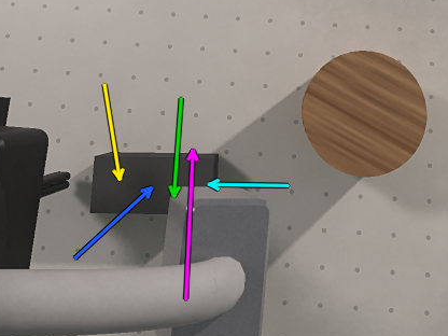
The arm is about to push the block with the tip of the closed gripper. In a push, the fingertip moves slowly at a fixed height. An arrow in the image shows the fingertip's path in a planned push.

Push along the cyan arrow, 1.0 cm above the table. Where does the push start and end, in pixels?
From (287, 185) to (209, 184)

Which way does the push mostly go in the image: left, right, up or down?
left

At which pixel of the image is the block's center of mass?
(157, 181)

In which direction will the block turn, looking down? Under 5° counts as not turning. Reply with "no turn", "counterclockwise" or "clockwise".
no turn
